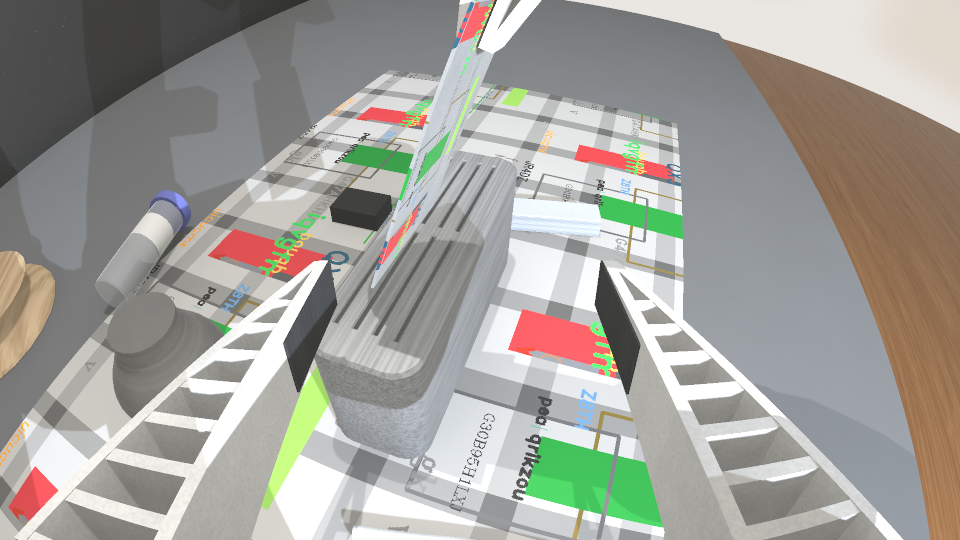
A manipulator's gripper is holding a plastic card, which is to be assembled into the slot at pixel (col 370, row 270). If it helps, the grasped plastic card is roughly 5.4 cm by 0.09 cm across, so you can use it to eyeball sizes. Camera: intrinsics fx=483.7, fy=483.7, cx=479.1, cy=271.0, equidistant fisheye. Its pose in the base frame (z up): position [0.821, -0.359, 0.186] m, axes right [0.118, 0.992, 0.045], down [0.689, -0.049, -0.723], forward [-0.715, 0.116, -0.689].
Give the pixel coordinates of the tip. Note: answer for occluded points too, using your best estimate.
(404, 242)
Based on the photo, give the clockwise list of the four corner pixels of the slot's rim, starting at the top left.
(397, 228), (400, 229), (338, 320), (334, 319)
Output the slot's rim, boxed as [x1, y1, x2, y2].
[334, 228, 400, 320]
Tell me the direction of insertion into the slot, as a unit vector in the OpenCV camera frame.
[-0.04, 0.72, 0.69]
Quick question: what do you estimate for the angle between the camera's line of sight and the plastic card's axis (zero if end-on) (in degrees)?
53°
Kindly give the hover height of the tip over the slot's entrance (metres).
0.0186 m
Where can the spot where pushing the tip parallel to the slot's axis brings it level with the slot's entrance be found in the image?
(407, 281)
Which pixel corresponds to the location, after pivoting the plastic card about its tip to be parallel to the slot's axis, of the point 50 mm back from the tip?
(396, 106)
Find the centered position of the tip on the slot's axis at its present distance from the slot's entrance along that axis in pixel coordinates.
(364, 231)
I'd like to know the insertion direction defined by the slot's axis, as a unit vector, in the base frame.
[0.00, 0.00, -1.00]
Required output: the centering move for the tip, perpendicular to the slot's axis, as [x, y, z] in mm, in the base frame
[-7.0, -14.1, 0.0]
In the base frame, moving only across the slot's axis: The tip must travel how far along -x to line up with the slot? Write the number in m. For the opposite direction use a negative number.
0.0070
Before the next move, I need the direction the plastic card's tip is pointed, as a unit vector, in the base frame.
[0.02, -0.32, -0.95]
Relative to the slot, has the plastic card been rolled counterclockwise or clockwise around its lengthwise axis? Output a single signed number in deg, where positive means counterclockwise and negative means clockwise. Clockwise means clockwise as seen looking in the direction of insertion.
2
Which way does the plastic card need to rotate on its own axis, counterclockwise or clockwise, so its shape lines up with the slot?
clockwise
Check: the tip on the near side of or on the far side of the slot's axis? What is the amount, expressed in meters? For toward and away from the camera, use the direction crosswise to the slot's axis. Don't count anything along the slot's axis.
near side, 0.0084 m
